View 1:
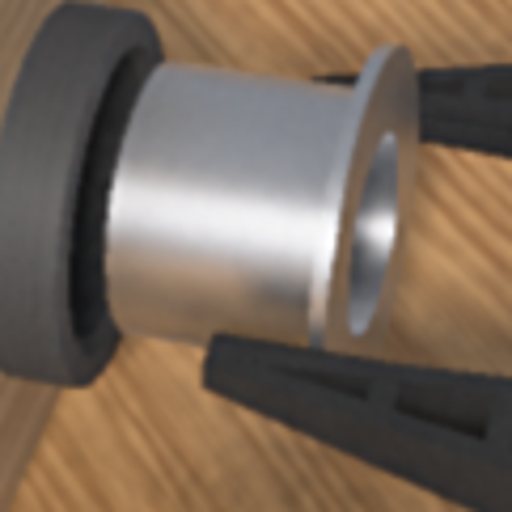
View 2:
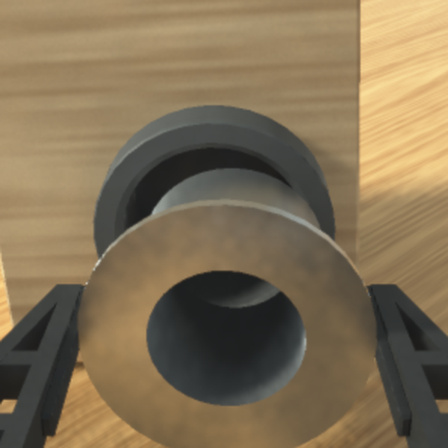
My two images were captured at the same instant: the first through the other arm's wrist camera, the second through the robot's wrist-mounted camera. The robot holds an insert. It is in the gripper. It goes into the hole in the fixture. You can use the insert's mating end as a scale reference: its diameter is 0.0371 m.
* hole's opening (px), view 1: [115, 201]
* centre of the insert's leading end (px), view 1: [152, 197]
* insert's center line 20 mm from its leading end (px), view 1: [297, 221]
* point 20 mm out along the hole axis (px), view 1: [262, 225]
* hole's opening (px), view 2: [213, 235]
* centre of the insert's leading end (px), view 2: [233, 251]
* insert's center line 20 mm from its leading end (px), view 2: [228, 305]
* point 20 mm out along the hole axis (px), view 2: [210, 288]
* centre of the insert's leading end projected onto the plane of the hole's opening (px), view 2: [233, 242]
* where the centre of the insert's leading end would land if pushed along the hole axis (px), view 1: [124, 192]
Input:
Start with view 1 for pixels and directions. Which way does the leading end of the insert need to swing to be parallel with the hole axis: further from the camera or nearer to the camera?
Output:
nearer
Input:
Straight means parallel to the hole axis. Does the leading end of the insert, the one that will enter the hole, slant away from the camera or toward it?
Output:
away
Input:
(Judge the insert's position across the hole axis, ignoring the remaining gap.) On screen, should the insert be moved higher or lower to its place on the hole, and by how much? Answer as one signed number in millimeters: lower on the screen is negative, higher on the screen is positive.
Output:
-1.3 mm
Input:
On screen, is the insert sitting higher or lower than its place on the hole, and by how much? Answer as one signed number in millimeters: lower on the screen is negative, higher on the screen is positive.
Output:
+1.3 mm
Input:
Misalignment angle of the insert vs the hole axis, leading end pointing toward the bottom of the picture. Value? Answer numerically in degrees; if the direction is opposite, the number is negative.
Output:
0
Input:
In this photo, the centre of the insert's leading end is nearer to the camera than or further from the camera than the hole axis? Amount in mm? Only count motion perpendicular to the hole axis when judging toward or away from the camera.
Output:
4.2 mm further
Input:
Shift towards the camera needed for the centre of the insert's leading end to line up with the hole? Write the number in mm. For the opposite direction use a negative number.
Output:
4.2
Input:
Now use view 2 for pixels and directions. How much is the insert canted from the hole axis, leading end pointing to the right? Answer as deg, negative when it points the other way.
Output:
2
